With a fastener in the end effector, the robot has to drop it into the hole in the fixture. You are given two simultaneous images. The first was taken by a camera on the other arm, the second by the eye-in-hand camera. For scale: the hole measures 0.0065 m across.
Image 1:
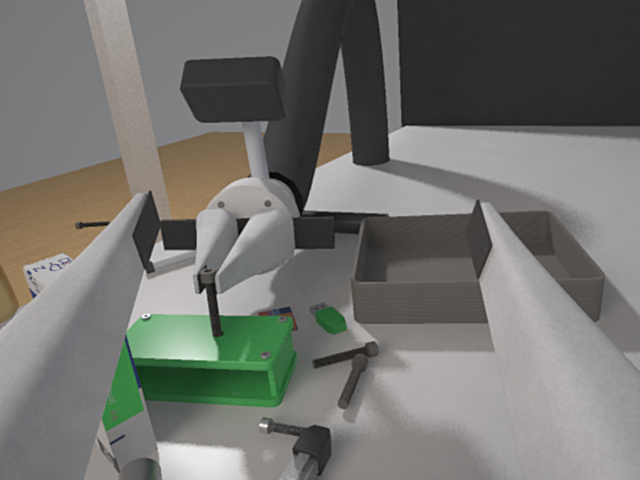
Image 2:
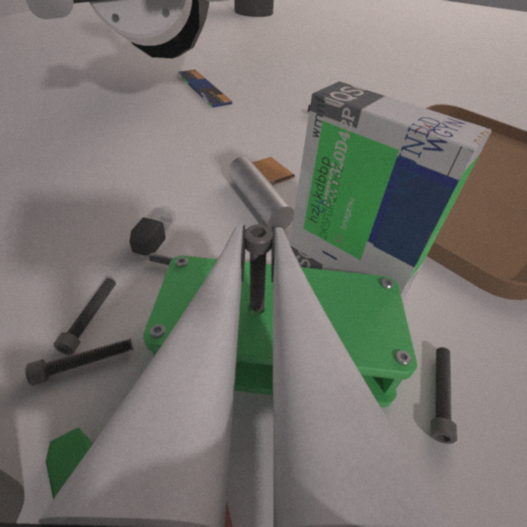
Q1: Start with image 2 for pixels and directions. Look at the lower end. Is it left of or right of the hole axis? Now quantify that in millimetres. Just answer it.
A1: right, 0.3 mm

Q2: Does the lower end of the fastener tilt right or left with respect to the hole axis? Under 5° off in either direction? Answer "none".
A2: none

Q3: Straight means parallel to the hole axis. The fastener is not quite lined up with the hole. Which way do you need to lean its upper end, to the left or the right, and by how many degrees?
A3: To the right, 2°

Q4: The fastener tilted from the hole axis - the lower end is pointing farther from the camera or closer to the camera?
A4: farther
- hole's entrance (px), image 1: (218, 334)
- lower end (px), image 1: (217, 334)
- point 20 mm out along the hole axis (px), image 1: (212, 304)
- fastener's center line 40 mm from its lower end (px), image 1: (208, 271)
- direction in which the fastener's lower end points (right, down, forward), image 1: [0.06, 0.94, 0.34]
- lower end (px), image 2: (257, 305)
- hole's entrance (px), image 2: (256, 308)
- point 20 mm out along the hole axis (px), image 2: (258, 274)
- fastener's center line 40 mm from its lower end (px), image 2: (258, 233)
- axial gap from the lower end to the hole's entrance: 0.3 mm
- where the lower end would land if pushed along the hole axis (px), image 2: (257, 306)
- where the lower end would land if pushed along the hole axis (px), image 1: (217, 334)

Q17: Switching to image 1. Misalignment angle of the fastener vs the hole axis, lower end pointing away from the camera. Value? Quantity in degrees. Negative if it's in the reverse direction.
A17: -1

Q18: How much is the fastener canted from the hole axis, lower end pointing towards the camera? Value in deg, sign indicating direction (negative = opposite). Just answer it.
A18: +1
